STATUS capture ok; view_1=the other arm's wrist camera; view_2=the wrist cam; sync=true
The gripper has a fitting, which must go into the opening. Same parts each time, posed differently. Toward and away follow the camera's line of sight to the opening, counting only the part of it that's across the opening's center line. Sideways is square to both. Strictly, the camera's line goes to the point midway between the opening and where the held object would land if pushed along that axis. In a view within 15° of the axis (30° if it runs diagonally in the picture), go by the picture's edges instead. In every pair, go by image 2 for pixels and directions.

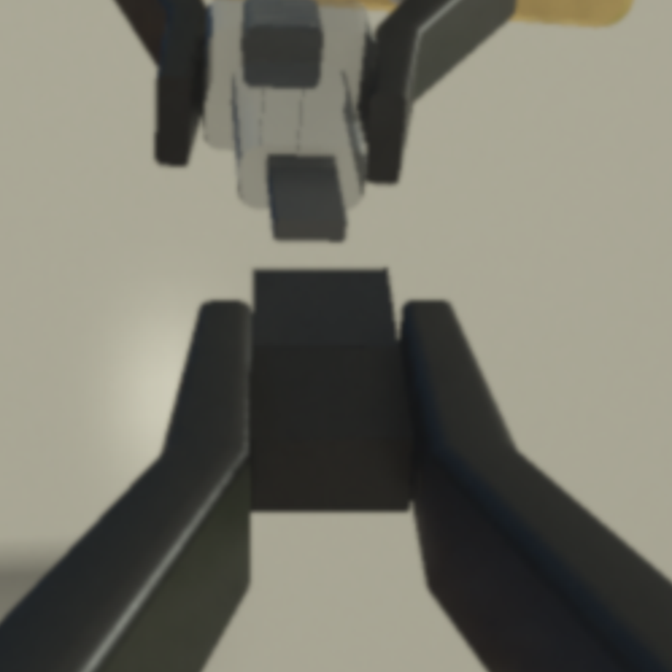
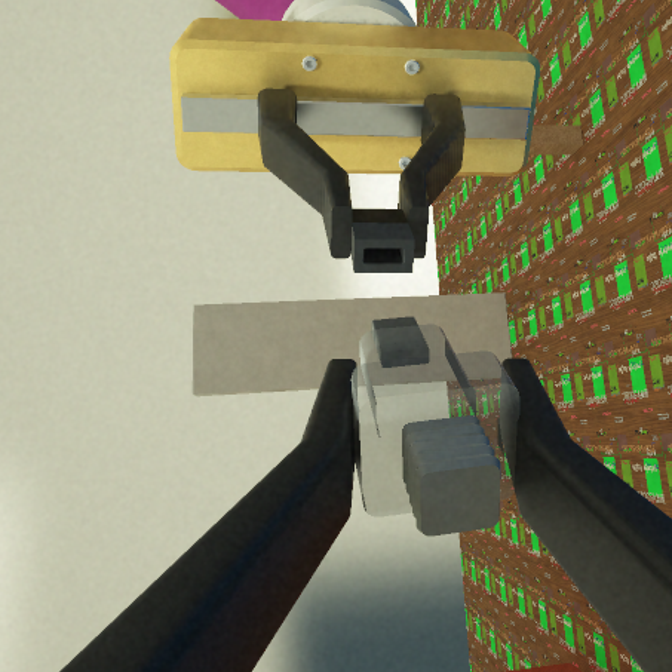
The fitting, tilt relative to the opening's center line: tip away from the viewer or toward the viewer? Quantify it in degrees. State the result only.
0°
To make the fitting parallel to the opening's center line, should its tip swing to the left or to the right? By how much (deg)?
3° right
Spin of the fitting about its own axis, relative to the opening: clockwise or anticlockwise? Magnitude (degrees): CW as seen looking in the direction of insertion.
4° anticlockwise
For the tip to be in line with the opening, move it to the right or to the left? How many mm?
1.6 mm right
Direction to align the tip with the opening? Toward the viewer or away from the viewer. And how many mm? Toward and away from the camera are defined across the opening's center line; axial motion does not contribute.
6.1 mm toward
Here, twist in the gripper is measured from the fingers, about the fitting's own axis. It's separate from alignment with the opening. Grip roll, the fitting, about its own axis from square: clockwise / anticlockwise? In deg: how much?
2° anticlockwise
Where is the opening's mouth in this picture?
(384, 256)
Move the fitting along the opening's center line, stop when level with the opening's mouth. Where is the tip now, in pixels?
(383, 282)
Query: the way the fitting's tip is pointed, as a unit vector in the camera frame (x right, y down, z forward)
[-0.18, -0.27, 0.95]

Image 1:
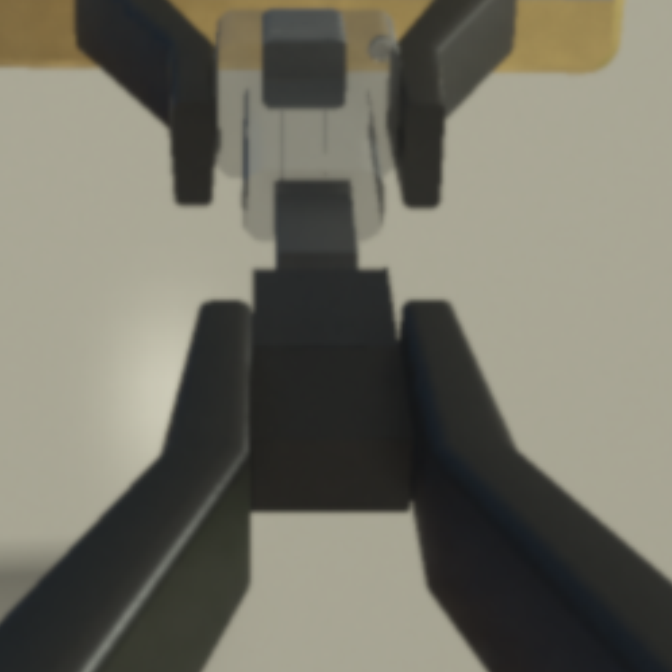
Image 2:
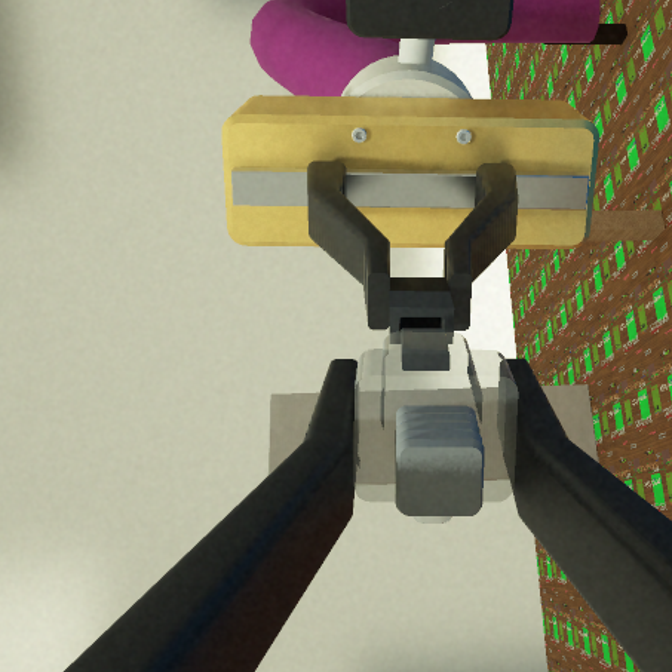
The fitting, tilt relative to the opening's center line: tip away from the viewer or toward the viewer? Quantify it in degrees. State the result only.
0°
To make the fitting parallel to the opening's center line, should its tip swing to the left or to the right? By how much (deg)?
0°
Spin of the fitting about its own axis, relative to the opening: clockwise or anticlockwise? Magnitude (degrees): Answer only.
0°
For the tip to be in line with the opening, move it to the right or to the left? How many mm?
0.0 mm
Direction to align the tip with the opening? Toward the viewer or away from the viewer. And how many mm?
0.0 mm
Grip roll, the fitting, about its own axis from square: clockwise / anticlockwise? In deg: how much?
1° clockwise
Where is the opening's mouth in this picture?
(421, 325)
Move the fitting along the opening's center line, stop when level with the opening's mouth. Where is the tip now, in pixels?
(421, 325)
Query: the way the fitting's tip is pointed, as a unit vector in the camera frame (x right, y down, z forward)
[-0.02, -0.18, 0.98]

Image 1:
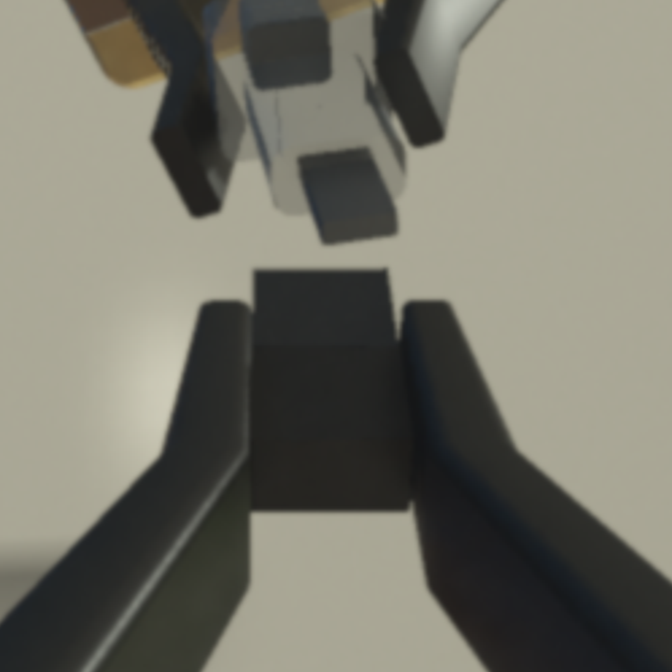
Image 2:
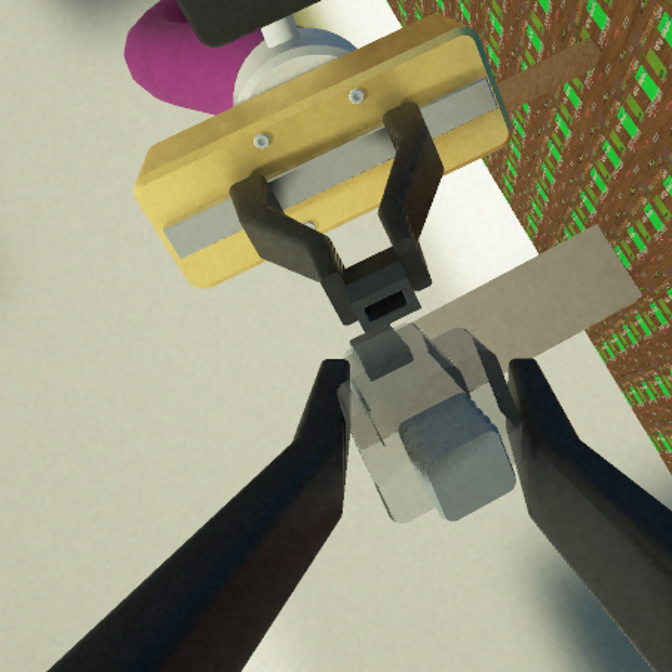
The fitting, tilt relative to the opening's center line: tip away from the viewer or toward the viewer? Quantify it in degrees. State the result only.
1° away
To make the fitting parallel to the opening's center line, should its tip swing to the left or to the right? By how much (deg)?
8° right
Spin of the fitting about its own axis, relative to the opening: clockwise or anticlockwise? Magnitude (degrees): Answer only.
4° clockwise
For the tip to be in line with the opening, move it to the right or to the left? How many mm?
4.8 mm right
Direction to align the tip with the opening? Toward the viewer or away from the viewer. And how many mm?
0.5 mm toward
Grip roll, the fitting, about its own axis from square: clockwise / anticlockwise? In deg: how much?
22° anticlockwise
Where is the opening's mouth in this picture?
(386, 306)
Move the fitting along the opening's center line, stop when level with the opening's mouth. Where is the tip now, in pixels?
(365, 315)
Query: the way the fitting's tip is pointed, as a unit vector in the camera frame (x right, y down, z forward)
[-0.28, -0.16, 0.94]

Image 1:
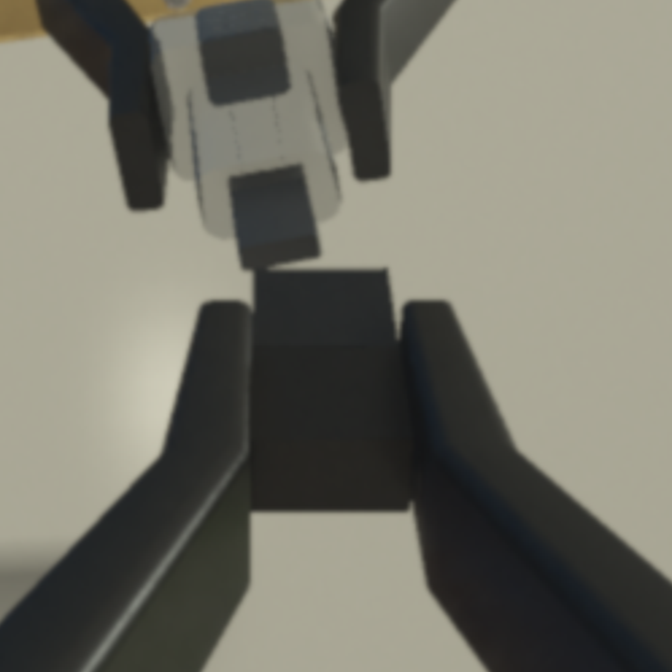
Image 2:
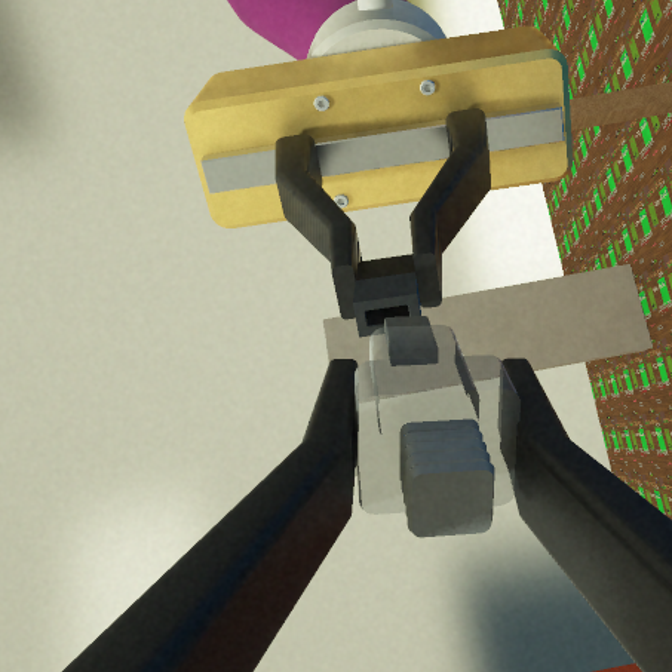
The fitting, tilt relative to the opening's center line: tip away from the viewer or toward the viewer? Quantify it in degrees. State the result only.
0°
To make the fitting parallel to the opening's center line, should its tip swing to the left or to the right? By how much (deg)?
5° right
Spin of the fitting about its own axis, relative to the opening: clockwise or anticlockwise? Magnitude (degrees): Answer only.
9° clockwise
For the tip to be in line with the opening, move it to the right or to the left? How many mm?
3.6 mm left
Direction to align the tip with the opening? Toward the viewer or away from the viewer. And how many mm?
1.4 mm away
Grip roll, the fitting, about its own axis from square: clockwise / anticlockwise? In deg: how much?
0°
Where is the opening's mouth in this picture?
(387, 315)
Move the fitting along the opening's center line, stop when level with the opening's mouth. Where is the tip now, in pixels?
(405, 309)
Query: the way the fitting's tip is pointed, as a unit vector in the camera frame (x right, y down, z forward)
[-0.11, -0.28, 0.95]

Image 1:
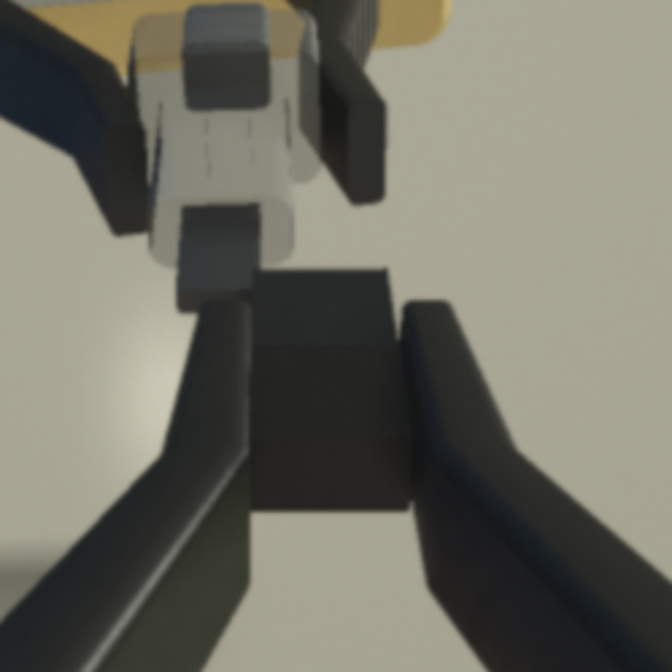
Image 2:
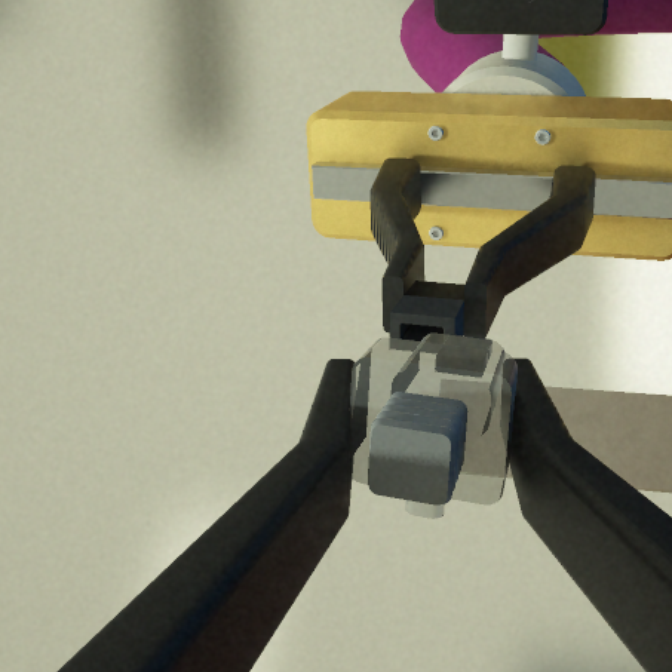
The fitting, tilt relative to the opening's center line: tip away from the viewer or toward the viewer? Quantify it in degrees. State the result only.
4° away
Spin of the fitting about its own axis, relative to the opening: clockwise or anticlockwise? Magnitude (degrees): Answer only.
2° clockwise
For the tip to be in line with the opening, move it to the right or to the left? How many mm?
9.4 mm left
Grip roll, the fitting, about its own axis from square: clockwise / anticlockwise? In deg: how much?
4° clockwise
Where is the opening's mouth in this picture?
(421, 333)
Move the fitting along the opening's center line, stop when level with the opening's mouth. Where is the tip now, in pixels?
(471, 342)
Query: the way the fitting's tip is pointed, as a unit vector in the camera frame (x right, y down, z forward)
[0.22, -0.11, 0.97]

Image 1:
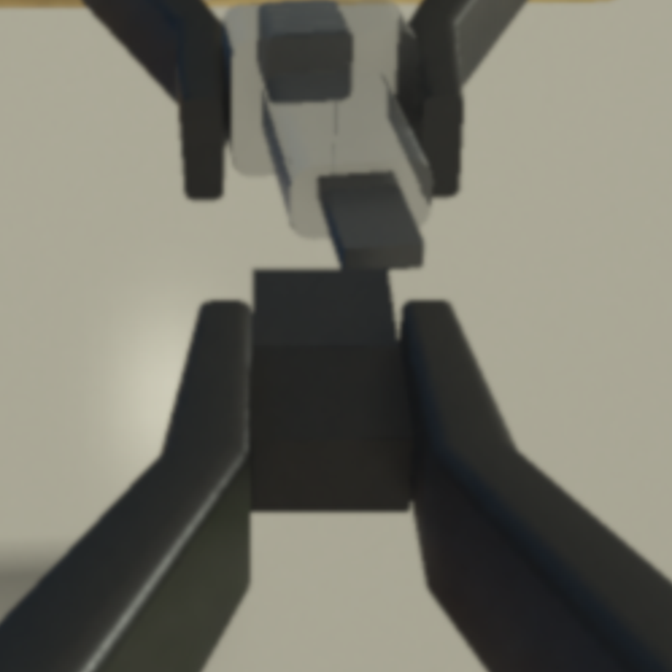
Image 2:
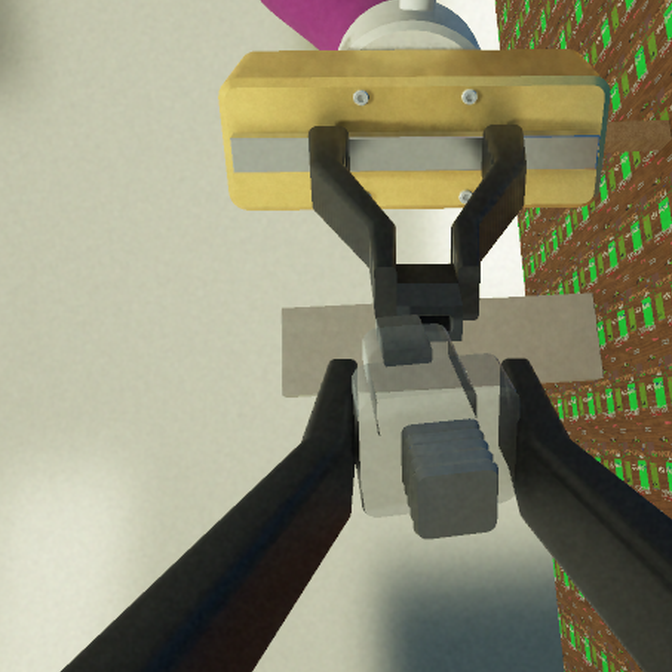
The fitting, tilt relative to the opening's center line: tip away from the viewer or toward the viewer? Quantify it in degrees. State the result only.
0°
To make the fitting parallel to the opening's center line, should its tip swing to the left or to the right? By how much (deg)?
8° right
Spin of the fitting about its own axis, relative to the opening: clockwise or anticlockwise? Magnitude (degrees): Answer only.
1° anticlockwise
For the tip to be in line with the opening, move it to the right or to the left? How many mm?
6.4 mm right
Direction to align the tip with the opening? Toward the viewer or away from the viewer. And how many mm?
2.5 mm away
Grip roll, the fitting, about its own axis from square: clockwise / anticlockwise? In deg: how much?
1° anticlockwise
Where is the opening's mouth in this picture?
(429, 324)
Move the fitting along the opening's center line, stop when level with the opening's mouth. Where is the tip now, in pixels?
(396, 314)
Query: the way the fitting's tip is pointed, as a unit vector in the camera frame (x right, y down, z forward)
[-0.16, -0.28, 0.95]
